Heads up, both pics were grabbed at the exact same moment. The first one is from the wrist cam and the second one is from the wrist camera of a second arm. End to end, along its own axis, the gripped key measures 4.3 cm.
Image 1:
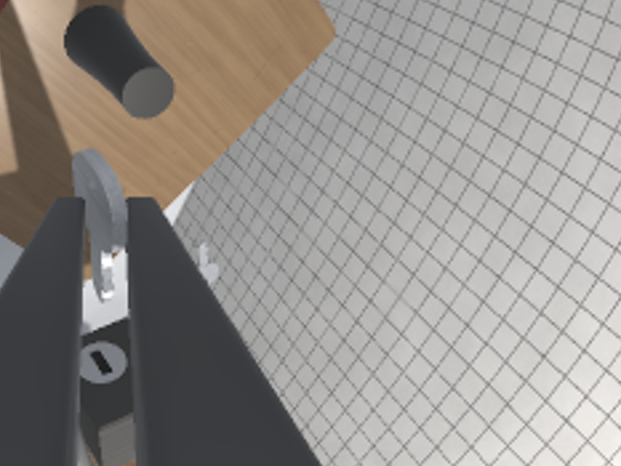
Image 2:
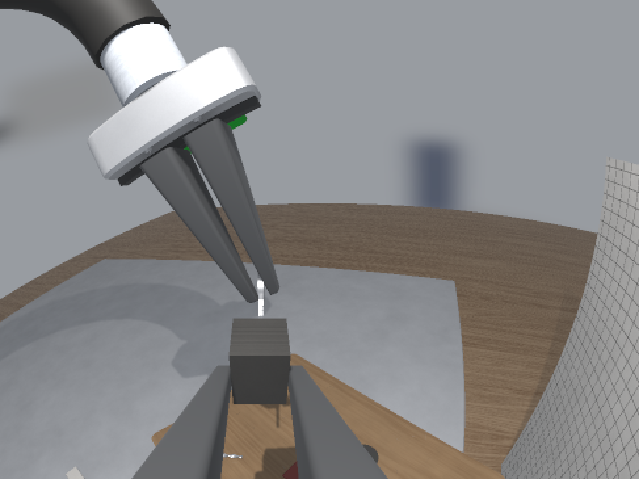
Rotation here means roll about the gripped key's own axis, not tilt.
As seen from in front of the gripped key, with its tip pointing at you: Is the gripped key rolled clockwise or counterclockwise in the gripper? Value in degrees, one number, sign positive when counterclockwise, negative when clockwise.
-25
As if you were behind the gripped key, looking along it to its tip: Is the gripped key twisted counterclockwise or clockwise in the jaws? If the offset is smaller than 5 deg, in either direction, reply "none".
counterclockwise
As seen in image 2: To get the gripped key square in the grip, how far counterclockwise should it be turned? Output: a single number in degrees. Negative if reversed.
25
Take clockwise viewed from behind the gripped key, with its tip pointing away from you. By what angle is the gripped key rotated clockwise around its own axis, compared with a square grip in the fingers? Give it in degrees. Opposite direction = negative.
-25
